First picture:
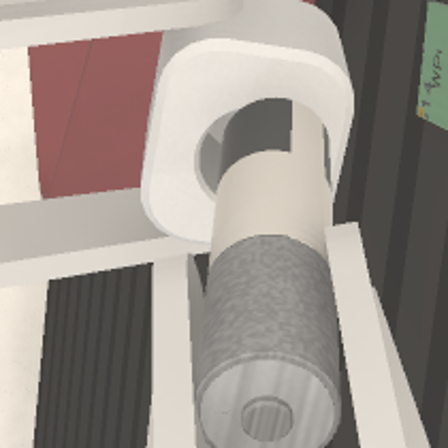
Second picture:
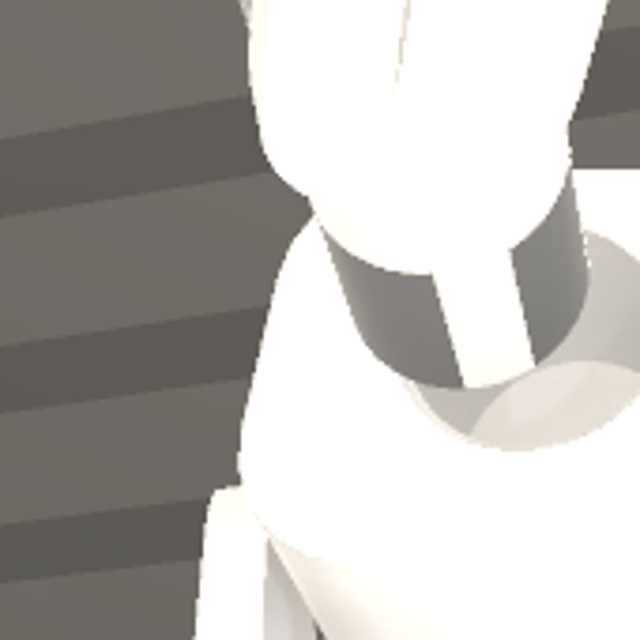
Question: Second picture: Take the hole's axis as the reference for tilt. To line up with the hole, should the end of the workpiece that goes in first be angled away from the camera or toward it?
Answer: toward

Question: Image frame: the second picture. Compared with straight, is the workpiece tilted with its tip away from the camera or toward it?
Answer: It's tilted with its tip away from the camera.

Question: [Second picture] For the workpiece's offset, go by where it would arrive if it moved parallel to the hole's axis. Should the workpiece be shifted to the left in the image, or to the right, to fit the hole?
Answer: It should be shifted to the right.

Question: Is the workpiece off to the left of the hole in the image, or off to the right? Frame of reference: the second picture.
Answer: It's off to the left.

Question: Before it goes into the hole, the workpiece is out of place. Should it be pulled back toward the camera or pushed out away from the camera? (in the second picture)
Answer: Pulled back

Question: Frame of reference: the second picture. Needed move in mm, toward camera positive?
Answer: 3 mm

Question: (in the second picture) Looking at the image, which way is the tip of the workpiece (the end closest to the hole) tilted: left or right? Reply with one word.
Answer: left

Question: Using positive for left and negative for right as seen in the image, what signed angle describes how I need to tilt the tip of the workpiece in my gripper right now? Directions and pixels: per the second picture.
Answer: -2.4°
